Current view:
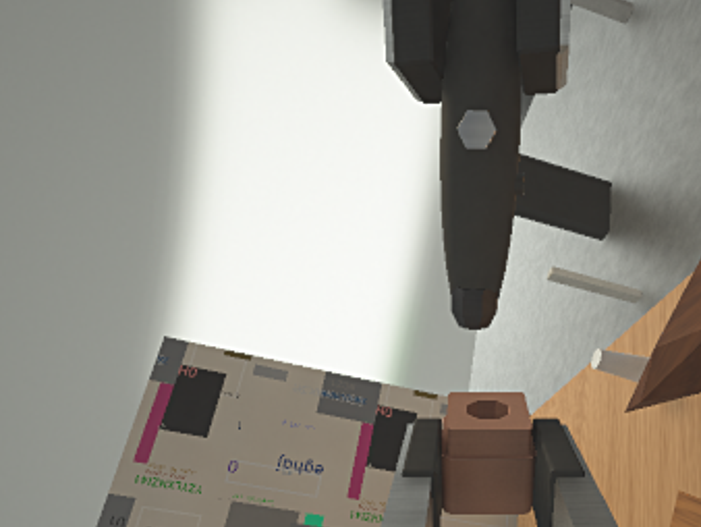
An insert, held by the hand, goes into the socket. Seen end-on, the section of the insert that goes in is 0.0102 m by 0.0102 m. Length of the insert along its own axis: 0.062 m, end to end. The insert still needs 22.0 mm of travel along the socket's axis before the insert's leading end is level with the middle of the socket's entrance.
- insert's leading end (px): [474, 325]
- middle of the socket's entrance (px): [487, 409]
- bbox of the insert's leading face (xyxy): [458, 320, 489, 329]
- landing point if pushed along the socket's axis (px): [473, 410]
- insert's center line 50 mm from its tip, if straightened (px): [476, 61]
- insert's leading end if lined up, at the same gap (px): [490, 324]

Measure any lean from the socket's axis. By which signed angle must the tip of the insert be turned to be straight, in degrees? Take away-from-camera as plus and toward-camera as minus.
+1.8°
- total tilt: 2.2°
